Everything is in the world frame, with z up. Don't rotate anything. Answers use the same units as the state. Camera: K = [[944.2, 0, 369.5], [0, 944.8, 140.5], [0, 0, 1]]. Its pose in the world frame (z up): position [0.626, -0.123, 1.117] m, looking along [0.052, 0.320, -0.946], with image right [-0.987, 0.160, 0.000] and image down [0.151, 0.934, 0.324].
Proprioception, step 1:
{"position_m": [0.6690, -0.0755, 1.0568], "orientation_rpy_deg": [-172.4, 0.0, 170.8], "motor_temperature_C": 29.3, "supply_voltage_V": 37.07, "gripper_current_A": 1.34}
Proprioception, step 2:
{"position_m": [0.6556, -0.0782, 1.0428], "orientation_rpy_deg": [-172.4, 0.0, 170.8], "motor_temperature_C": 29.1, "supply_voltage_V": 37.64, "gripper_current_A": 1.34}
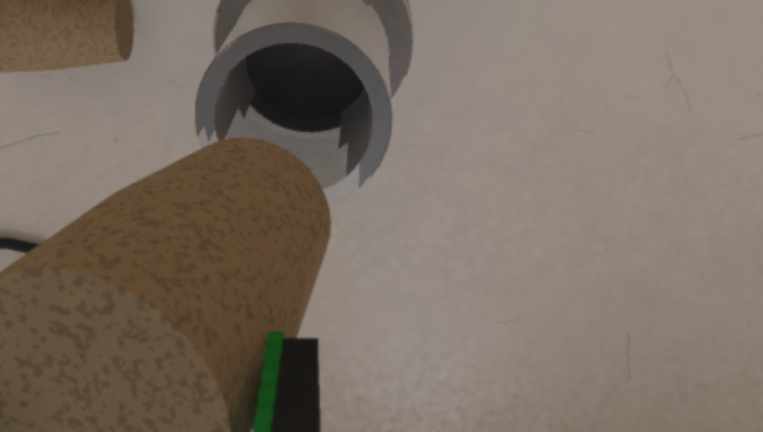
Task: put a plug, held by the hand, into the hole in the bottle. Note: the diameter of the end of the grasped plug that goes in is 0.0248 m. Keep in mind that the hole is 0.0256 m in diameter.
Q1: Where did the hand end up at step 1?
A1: [0.6690, -0.0755, 1.0568]
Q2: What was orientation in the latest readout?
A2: [-172.4, 0.0, 170.8]
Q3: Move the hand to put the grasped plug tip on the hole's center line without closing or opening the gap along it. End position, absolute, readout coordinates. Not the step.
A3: [0.6537, -0.0773, 1.0428]
